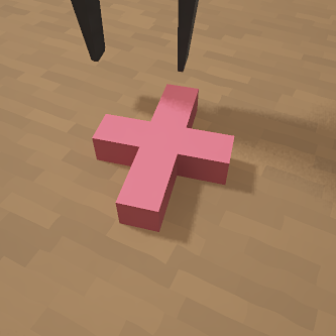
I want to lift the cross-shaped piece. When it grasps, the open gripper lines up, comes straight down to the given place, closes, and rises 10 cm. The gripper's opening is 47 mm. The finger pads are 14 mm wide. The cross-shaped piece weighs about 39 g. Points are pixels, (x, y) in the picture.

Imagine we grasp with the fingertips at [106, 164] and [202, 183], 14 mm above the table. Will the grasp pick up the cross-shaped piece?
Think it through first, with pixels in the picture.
Way in: clear.
The fingers overlap it by 3 mm from their tips.
Width at the pads: 18 mm
Once gripped, the pads press on it head-on.
Weight: about 39 g
Center of mass: [163, 148], 22 mm horizontally from the middle of where it's gripped
The pads can hold that.
Answer: Yes.
